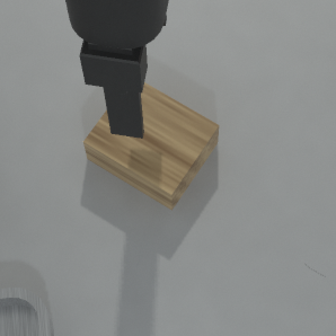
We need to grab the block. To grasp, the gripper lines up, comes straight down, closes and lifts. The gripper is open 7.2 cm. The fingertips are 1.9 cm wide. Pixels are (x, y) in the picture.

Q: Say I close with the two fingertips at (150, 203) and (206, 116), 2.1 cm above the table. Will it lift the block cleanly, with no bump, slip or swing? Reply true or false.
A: true
